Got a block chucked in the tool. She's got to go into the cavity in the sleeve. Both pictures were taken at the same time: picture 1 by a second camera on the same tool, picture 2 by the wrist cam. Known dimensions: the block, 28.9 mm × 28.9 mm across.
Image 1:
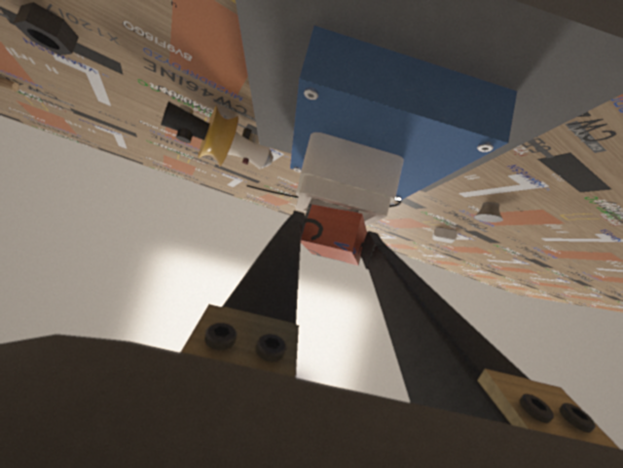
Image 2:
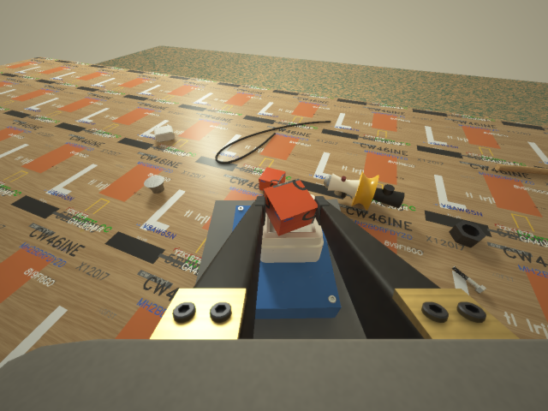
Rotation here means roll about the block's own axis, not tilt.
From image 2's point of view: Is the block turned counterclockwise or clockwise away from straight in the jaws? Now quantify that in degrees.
24.9° counterclockwise

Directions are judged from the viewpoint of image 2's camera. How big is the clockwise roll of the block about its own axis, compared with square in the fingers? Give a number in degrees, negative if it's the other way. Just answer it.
-24.9
